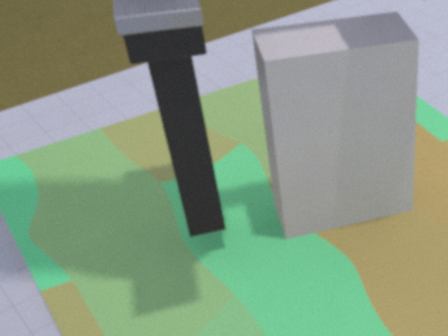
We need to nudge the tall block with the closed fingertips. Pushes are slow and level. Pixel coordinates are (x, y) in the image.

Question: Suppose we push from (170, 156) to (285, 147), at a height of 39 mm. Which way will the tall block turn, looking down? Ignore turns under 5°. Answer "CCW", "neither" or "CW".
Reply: neither
